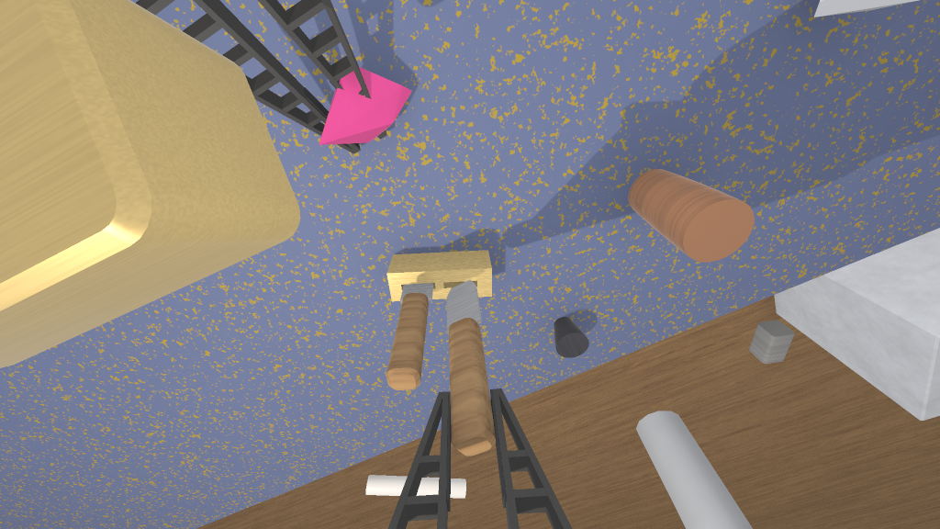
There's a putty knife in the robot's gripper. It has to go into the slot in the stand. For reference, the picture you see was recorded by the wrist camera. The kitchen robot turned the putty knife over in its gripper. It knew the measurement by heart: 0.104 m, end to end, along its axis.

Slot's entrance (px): [460, 284]
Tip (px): [460, 284]
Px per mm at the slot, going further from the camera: 1.2
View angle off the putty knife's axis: 35.3 deg
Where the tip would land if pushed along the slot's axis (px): [460, 274]
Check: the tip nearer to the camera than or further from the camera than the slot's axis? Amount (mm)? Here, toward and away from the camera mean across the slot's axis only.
Nearer, 7.9 mm
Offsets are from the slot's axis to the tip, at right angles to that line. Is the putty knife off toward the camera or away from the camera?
toward the camera
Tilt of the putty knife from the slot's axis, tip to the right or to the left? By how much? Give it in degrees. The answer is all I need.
Left, 1.5 deg
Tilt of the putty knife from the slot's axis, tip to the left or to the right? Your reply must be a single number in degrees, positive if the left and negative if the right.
1.5
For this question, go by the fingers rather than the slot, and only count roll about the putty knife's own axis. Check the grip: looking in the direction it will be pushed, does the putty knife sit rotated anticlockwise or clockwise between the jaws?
It sits rotated anticlockwise between the jaws.
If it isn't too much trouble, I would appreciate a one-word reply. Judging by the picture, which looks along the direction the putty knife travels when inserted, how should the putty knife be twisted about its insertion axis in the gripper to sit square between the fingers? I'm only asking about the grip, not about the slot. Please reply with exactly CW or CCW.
CW
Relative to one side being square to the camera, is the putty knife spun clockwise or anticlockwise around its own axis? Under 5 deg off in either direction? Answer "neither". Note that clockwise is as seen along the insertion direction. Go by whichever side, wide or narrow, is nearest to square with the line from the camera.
Anticlockwise
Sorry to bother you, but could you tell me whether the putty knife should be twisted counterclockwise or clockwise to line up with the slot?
Clockwise
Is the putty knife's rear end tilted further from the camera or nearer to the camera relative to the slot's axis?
Further
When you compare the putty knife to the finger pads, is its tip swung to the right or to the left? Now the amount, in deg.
Left, 1.5 deg
